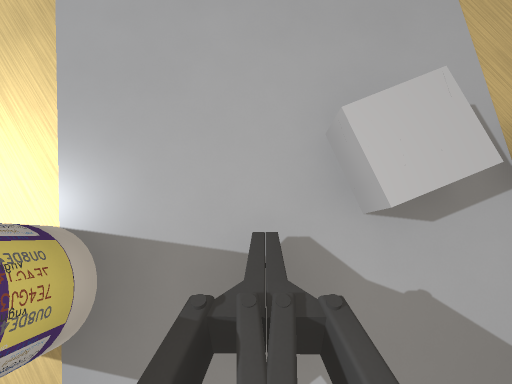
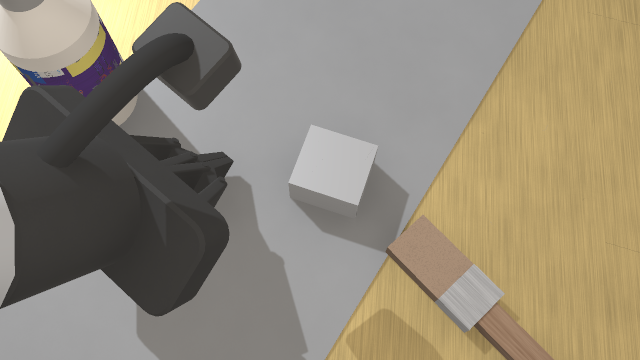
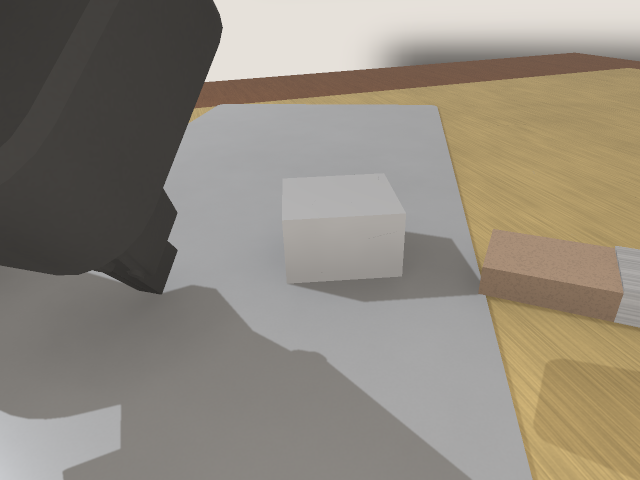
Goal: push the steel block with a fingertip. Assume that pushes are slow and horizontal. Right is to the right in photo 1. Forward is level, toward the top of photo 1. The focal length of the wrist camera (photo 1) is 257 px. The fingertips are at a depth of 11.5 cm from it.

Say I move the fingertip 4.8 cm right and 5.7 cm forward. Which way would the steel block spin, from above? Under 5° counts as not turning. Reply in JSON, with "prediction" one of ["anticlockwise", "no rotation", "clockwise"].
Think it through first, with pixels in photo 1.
The push goes from (265, 248) to (364, 126).
In photo 1, it goes mostly up.
The center of mass is at (401, 145). Projected to the push's height, it's at (395, 149).
The push's line passes left of the center of mass.
Pushing up, left of the center of mass, turns it clockwise.
Answer: {"prediction": "clockwise"}
